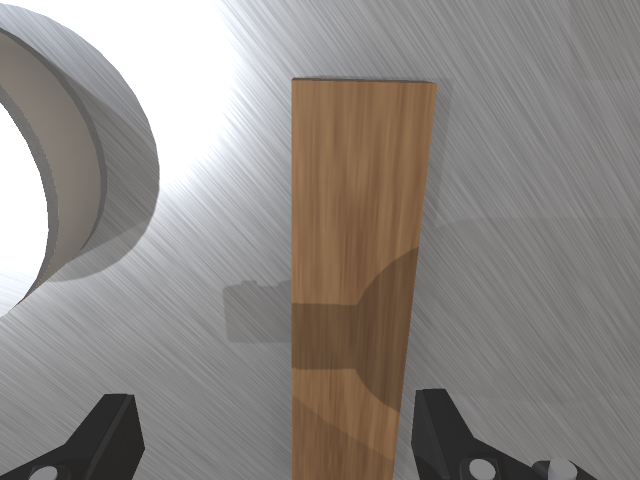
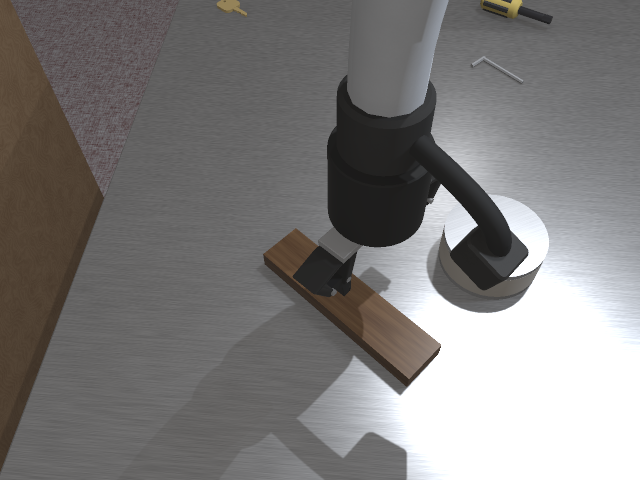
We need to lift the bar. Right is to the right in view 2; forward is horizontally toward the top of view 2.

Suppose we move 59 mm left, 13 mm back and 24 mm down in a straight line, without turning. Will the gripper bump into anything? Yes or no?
No
